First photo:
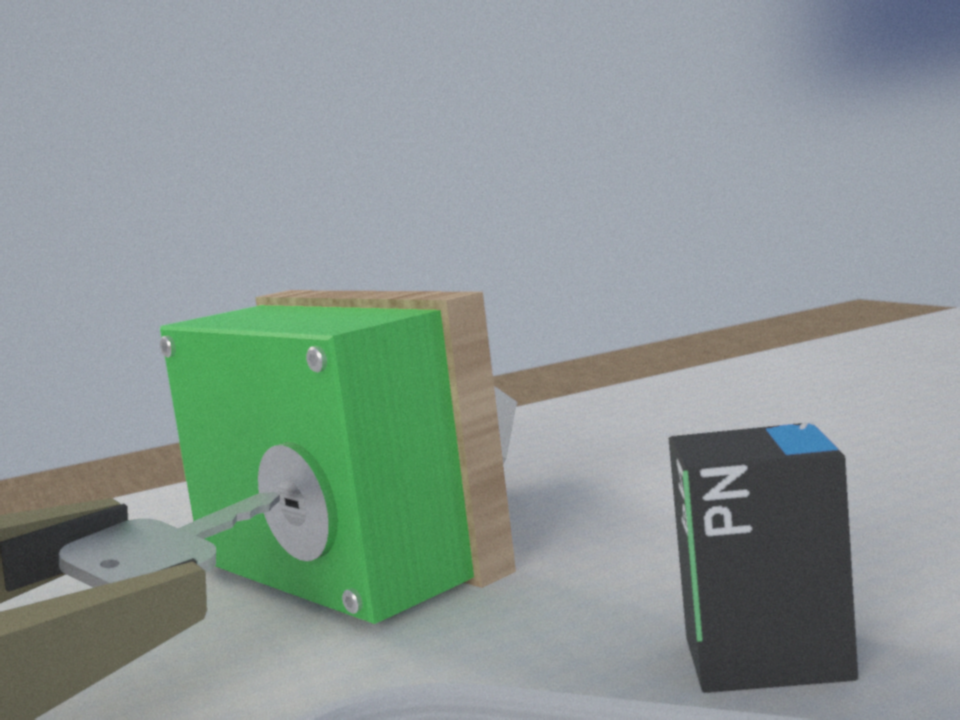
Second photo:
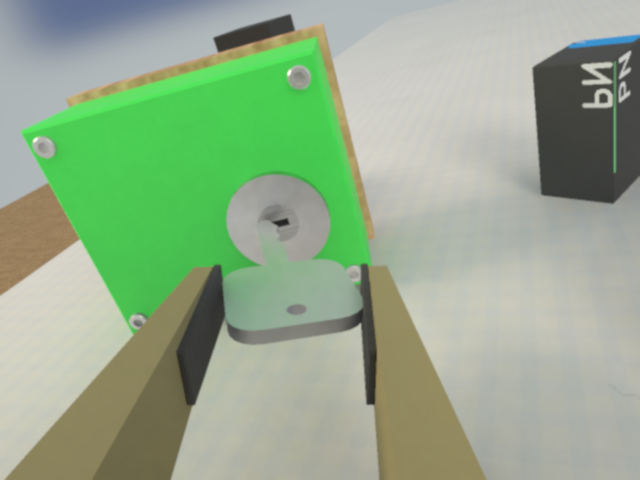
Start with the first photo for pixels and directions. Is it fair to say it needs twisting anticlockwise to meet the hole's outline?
Yes
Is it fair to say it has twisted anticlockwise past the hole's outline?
No
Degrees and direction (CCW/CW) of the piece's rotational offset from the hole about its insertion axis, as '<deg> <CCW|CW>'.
14 CW
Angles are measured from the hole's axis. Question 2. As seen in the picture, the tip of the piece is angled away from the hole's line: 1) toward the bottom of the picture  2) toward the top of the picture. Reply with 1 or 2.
2
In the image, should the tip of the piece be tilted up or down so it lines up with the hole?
down
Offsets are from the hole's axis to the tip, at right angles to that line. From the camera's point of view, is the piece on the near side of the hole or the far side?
The far side.
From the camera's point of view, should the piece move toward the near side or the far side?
Toward the near side.
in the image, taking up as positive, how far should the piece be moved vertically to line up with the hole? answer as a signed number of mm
-2.8 mm
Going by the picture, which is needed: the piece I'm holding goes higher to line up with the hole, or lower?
lower
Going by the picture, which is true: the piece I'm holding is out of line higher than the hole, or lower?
higher
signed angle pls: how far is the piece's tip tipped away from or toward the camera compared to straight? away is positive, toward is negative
+14°
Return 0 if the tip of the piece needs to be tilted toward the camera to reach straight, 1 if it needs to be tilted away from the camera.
0
